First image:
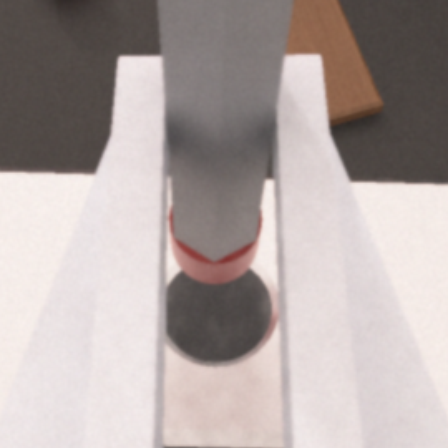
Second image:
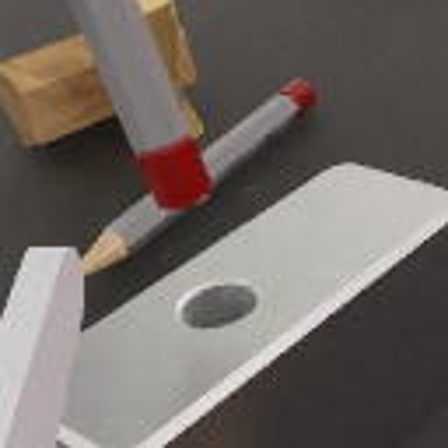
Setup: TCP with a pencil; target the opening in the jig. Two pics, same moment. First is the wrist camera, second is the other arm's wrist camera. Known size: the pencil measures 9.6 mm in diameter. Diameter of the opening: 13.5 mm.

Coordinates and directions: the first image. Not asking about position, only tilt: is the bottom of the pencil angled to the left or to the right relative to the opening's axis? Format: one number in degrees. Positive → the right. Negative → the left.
-1

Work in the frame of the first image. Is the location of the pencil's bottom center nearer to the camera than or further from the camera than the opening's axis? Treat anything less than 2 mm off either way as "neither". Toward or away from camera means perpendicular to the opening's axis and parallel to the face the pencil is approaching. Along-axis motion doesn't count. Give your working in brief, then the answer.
The first image: bottom at [214, 242], opening at [216, 306]
The second image: bottom at [187, 200], opening at [217, 302]
Let g be the gap along the axis, d the offset away from the first image's camera, and s the offset to the right in the first image
s ≈ -0.1 mm
In the first image it looks 6.8 mm out along the axis: 0.36 g + 0.93 d = 6.8
In the second image it looks 17.4 mm out along the axis: 0.84 g - 0.43 d - 0.32 s = 17.4
Solving: g = 20.4 mm, d = -0.6 mm
Final answer: neither

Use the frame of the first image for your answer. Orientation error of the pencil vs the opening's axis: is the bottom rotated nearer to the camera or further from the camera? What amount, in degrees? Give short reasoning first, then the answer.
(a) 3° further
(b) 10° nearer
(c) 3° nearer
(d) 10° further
If it were straight, the pencil would be seen about 24° from end-on
It's seen about 14° from end-on
Its tail end leans 24 - 14 = 10° nearer to the camera, so its bottom points further from the camera
Final answer: d
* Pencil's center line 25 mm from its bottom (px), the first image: [217, 176]
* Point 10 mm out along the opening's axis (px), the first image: [216, 274]
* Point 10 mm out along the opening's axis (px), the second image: [204, 254]
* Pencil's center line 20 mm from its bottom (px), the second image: [139, 87]
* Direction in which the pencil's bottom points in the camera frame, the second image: [0.27, 0.85, 0.45]
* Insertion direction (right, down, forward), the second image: [0.13, 0.83, 0.54]
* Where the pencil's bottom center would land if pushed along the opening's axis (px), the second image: [216, 301]
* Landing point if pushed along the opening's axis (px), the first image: [215, 310]

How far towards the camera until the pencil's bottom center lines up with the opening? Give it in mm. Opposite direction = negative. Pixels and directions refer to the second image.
0.5
